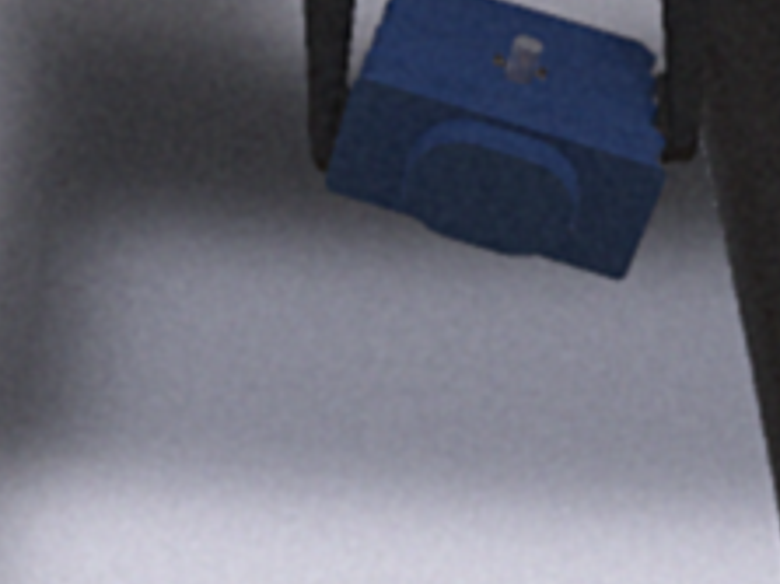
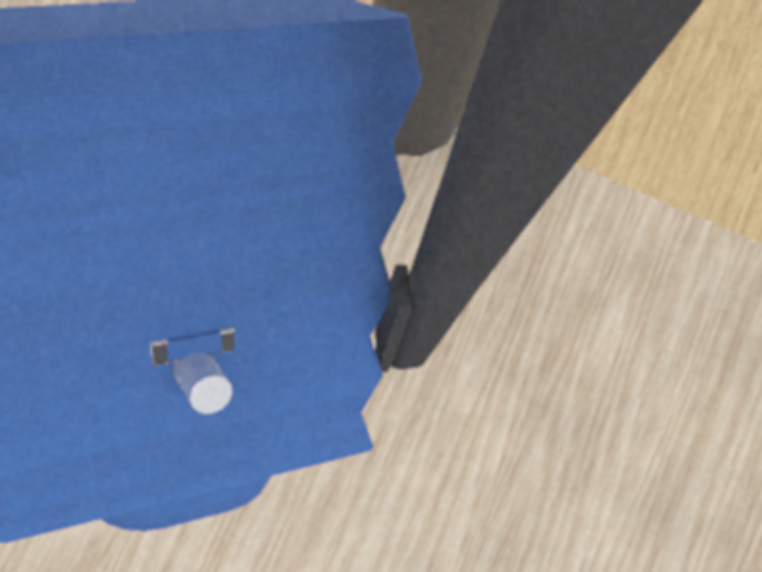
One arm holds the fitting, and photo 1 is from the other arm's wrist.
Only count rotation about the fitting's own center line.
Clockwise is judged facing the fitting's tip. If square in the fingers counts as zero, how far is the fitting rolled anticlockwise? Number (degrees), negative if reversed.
-21
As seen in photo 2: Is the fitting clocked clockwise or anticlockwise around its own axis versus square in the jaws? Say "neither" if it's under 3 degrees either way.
Anticlockwise
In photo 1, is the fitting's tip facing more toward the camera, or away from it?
Toward
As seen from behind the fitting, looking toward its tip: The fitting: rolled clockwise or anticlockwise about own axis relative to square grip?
Anticlockwise
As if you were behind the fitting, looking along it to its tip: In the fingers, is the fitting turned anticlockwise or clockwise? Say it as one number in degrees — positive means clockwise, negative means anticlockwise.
-21
